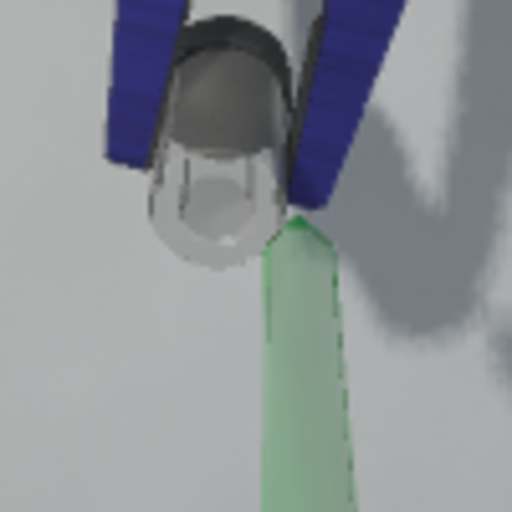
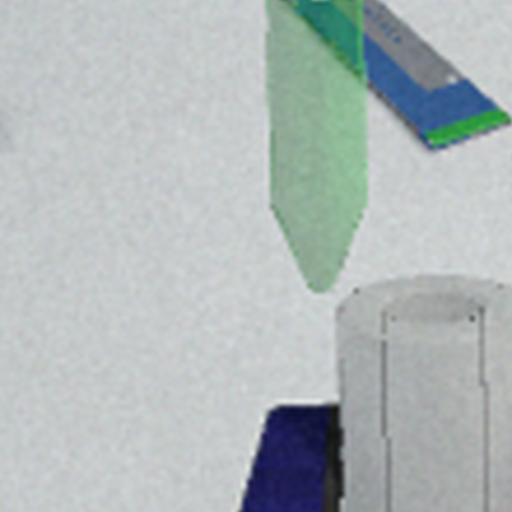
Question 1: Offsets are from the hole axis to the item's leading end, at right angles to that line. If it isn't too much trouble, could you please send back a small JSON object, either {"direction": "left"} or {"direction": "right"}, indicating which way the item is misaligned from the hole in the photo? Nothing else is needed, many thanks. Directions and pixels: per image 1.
{"direction": "right"}
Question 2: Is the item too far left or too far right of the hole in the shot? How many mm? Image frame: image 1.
Right, 10.5 mm
